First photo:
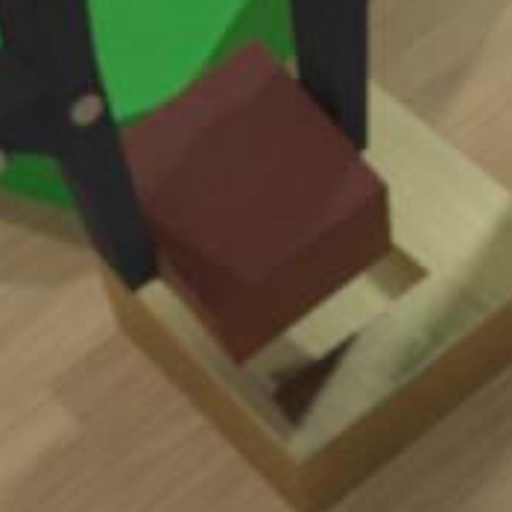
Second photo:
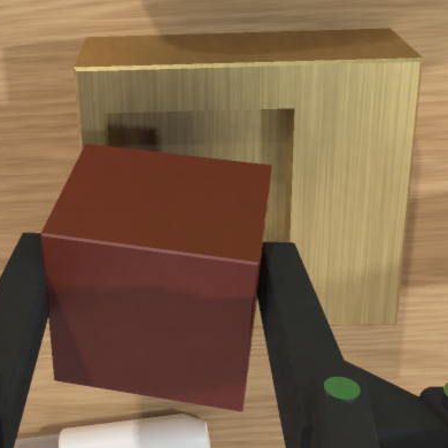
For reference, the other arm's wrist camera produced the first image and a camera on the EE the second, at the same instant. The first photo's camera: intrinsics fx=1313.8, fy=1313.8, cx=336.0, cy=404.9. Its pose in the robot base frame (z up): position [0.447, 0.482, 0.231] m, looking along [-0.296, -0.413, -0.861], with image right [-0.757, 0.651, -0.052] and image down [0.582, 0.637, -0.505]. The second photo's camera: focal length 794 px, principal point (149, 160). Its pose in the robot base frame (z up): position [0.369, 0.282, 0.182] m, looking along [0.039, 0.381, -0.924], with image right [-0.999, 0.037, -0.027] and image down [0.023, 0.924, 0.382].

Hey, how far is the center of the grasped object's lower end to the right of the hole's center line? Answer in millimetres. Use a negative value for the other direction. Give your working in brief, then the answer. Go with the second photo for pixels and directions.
Leading end at (175, 227), hole at (199, 197)
Gap along the axis ≈ 14.0 mm
Pushed straight in, it lands at (174, 197)
Its miss has a component of 24.7 px to the left
Scale that way ≈ 4.64 px/mm
Offset = 24.7 / 4.64 = 5.3 mm
So: -5.3

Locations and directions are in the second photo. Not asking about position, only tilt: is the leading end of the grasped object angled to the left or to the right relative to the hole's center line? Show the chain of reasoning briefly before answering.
Leading end at (175, 227)
20 mm back along its center line: (155, 295)
If it were straight, that would be at (175, 279)
The difference has a component of 20.7 px to the left
At about 5.63 px/mm, that's 20.7 / 5.63 = 3.7 mm
Its tail end leans asin(3.7 / 20) = 11° that way, so its leading end points to the right
So: Right

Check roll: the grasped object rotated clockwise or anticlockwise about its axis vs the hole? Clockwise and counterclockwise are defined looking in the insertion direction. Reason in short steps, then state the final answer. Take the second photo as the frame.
Across its leading end, its midline runs from (89, 216) to (263, 238)
Matched to the hole, that would run from (89, 220) to (264, 234)
So it's rolled about 4° clockwise
So: Clockwise

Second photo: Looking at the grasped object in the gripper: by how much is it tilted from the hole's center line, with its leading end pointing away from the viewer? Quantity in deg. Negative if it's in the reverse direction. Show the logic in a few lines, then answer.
Leading end at (175, 227)
20 mm back along its center line: (155, 295)
If it were straight, that would be at (175, 279)
The difference has a component of 17.6 px away from the viewer
At about 4.86 px/mm, that's 17.6 / 4.86 = 3.6 mm
Its tail end leans asin(3.6 / 20) = 10° that way, so its leading end points toward the viewer
So: -10

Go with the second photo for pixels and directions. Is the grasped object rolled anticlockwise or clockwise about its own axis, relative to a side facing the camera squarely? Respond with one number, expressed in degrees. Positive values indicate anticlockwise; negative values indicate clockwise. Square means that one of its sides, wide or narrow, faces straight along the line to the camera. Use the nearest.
11

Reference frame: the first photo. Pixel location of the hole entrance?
(286, 269)

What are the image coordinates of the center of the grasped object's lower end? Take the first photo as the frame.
(256, 239)

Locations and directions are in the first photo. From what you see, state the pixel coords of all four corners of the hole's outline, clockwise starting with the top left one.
(143, 265), (299, 158), (431, 273), (271, 393)

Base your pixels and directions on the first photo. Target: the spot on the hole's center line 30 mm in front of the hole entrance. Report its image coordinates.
(271, 166)

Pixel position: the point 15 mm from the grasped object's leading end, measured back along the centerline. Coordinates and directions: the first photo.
(245, 205)

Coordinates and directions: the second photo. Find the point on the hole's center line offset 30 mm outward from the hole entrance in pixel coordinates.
(204, 267)

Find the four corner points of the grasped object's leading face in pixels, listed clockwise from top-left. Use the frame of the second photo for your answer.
(86, 142), (272, 164), (256, 304), (92, 280)

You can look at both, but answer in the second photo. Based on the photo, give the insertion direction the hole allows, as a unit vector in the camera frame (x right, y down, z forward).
[0.03, -0.38, 0.92]

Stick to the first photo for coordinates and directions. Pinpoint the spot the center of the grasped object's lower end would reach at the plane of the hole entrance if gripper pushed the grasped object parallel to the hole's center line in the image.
(264, 284)

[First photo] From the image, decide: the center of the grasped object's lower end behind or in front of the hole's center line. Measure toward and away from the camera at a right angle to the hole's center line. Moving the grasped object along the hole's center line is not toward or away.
In front
